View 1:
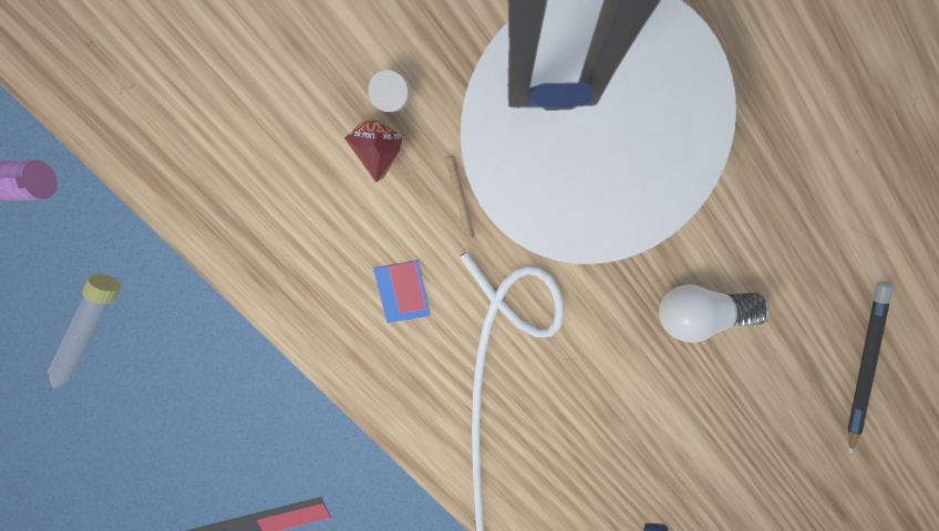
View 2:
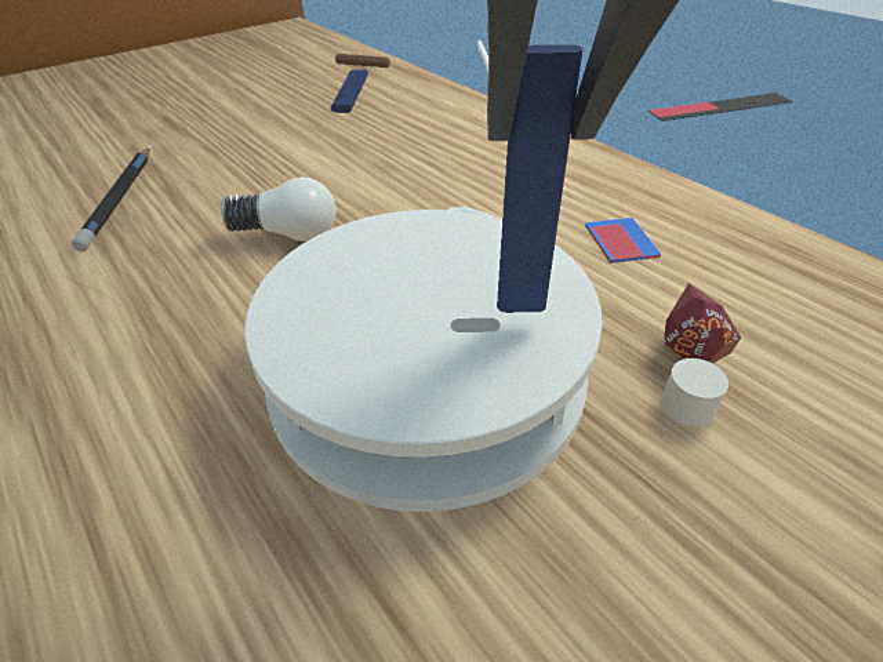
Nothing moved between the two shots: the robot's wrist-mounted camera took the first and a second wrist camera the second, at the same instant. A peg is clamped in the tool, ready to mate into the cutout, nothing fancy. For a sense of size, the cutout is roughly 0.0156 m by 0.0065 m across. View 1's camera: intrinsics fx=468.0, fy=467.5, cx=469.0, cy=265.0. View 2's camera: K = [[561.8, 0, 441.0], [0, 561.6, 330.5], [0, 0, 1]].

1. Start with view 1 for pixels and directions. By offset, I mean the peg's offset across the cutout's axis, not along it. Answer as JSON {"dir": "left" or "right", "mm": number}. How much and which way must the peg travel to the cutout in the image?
{"dir": "right", "mm": 13.6}

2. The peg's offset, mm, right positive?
-13.6 mm
